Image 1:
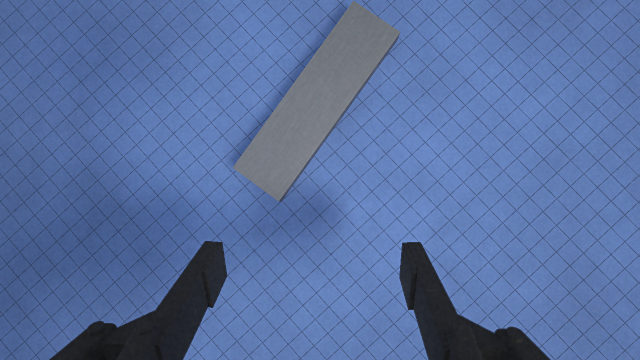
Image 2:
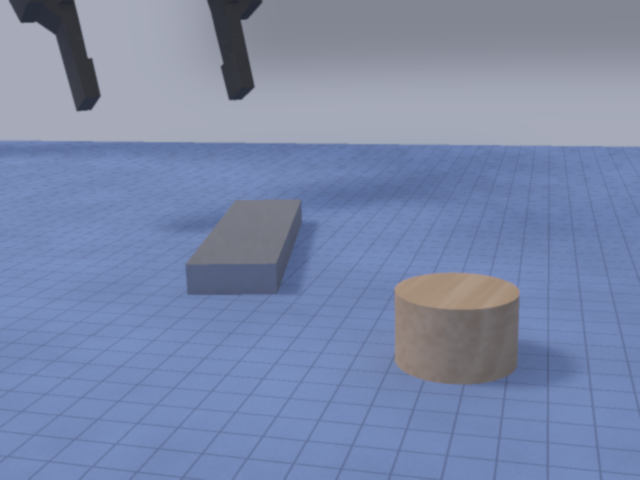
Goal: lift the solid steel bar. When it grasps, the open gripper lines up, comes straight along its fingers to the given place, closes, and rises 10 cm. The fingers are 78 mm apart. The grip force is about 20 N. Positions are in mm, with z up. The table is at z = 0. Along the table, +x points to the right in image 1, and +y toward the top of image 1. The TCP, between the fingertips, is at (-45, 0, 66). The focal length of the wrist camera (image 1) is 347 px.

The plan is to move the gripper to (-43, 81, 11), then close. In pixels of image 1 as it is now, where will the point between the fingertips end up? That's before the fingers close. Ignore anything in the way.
(321, 110)

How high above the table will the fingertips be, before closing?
11 mm

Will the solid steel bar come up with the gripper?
No
